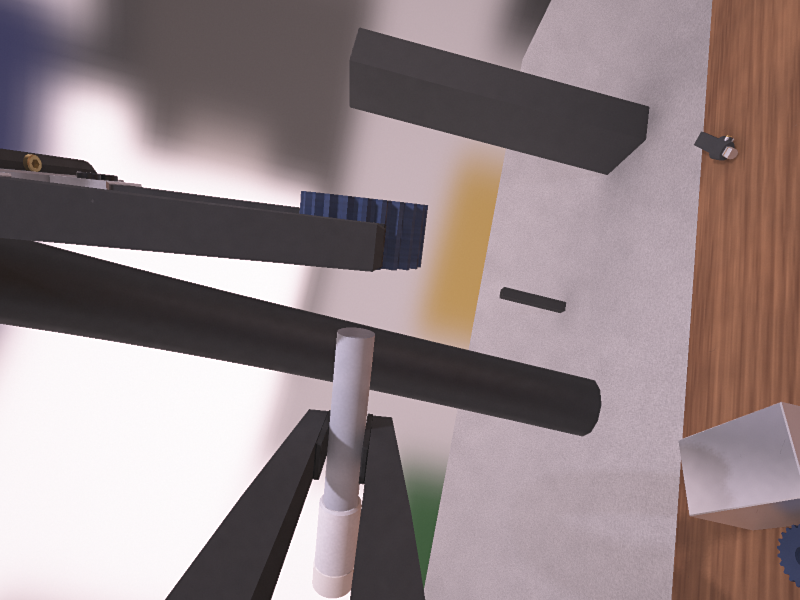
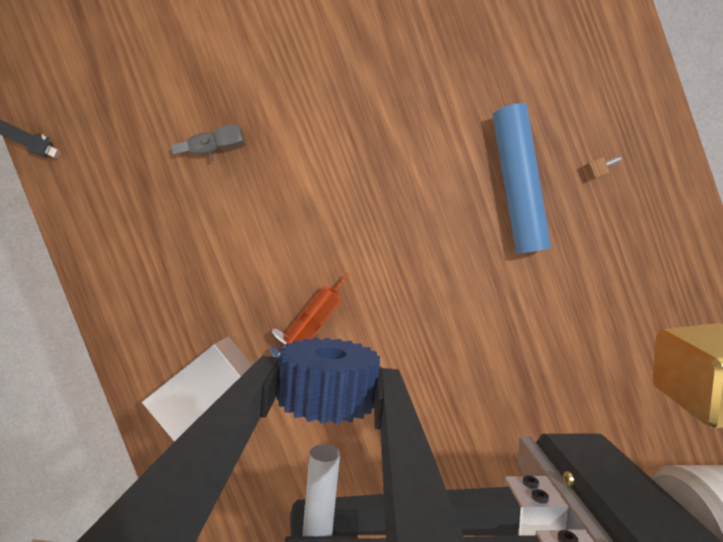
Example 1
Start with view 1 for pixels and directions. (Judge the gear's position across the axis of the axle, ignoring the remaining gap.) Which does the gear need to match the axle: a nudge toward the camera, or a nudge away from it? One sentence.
It needs a nudge toward the camera.
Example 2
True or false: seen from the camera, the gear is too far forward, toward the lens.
False
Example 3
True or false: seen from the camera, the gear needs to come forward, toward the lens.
True
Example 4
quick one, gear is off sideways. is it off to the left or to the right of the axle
to the left
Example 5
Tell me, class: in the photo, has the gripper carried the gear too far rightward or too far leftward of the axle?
It has carried it too far leftward.
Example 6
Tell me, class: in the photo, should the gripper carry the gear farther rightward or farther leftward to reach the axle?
It should carry it farther rightward.
